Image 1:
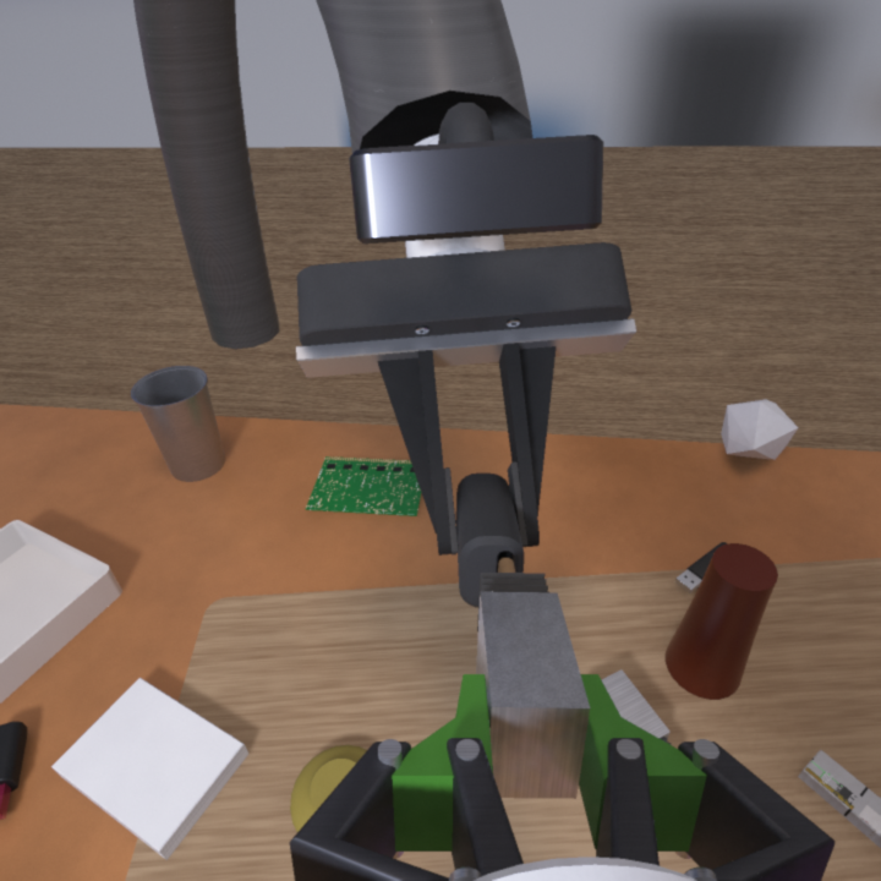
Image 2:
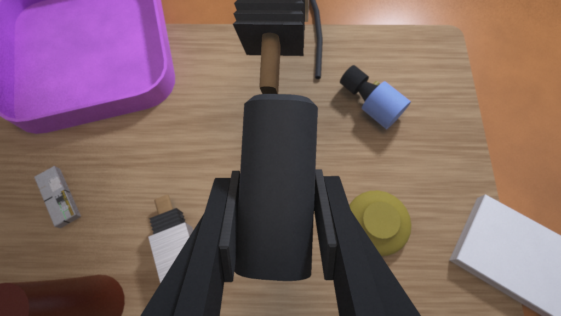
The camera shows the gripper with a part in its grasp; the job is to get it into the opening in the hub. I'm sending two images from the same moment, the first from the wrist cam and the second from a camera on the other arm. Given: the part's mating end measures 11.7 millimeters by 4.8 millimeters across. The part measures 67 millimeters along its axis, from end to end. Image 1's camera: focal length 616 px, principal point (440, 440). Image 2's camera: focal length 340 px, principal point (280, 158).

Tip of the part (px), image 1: (505, 572)
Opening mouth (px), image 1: (504, 567)
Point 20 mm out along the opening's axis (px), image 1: (511, 607)
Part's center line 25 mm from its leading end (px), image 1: (514, 625)
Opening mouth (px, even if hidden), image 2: (268, 101)
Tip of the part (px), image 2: (269, 92)
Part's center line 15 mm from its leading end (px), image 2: (271, 42)
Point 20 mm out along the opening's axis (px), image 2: (271, 34)
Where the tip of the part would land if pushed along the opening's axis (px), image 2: (268, 101)
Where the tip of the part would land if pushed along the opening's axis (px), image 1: (504, 567)

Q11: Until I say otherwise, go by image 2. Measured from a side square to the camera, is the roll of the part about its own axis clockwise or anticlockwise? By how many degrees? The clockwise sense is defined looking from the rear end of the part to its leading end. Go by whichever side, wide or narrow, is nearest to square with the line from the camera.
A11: 7.0° clockwise

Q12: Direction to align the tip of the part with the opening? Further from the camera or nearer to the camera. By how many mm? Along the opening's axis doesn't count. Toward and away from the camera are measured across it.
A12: 0.0 mm
